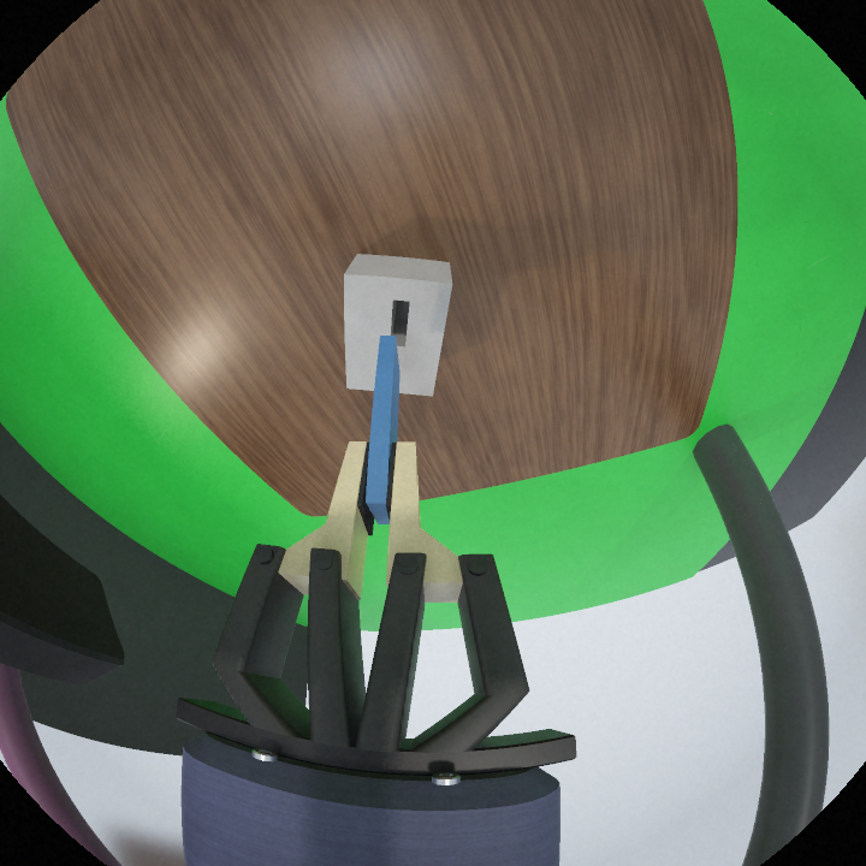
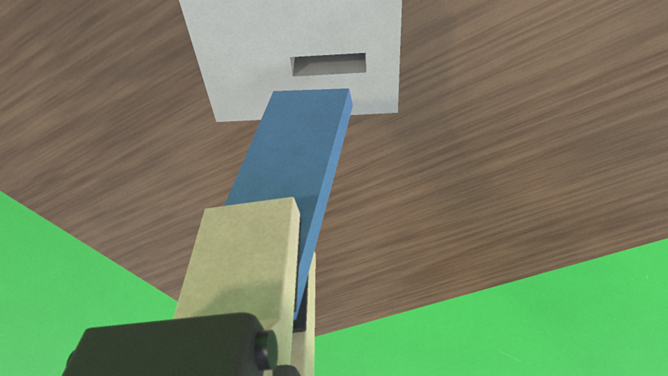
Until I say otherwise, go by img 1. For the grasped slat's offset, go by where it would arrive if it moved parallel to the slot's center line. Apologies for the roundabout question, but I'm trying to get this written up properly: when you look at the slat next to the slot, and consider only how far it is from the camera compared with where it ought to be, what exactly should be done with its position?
Move it closer to the camera
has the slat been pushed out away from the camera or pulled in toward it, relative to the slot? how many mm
pushed out away from the camera, 4 mm
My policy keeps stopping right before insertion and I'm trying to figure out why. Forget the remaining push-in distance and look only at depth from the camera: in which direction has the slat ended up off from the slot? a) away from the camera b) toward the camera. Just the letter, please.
a
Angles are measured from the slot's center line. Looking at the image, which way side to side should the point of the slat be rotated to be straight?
Right
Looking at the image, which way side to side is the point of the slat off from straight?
Left
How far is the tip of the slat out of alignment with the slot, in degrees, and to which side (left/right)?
3.9 degrees, left
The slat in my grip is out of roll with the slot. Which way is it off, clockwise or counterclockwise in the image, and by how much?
Counterclockwise, by 7.5°.
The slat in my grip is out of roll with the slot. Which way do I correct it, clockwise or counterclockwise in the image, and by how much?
Clockwise, by 7.5°.
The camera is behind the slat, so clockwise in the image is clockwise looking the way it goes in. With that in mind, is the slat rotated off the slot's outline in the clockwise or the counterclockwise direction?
It's rotated off in the counterclockwise direction.
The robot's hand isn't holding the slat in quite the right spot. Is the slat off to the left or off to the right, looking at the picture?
It's off to the left.
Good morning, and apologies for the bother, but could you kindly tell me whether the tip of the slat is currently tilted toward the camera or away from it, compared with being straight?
Toward
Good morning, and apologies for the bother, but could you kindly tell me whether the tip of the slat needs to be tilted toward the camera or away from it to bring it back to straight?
Away
